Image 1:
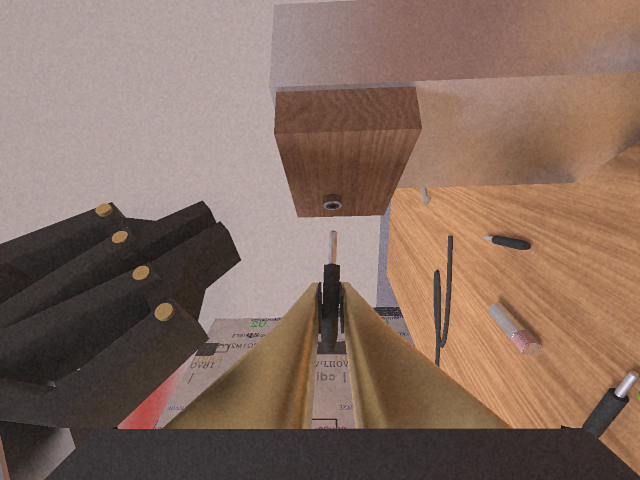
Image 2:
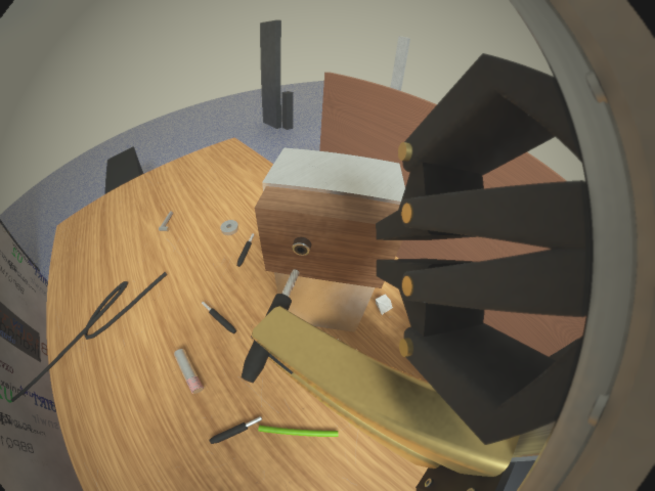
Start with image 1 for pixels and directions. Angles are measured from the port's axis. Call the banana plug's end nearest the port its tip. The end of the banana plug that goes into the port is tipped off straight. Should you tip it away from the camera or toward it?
away

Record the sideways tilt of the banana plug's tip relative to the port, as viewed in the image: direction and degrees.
Right, 4°

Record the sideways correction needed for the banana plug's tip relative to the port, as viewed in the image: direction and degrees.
Left, 4°

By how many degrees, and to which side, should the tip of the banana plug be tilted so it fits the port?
4° to the left
